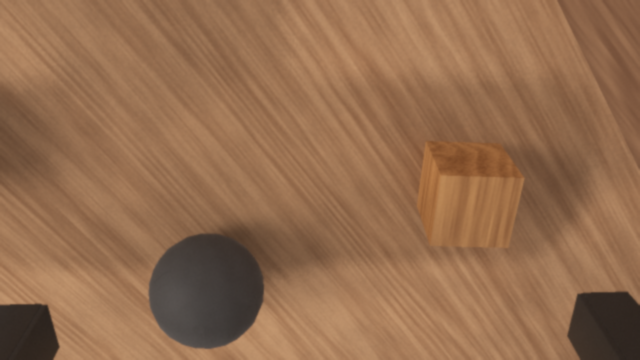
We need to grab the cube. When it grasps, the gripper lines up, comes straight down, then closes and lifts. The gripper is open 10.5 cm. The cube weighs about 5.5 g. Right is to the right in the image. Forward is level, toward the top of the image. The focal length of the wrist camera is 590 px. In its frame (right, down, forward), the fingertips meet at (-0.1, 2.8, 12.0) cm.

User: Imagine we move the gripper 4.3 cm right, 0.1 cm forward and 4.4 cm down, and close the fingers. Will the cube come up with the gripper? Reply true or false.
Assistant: true

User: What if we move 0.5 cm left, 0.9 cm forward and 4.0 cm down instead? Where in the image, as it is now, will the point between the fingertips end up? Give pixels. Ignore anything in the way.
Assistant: (291, 186)

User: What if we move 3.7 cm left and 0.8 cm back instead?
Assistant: (134, 351)

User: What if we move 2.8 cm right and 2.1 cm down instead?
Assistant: (433, 257)

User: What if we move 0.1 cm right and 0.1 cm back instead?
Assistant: (319, 324)
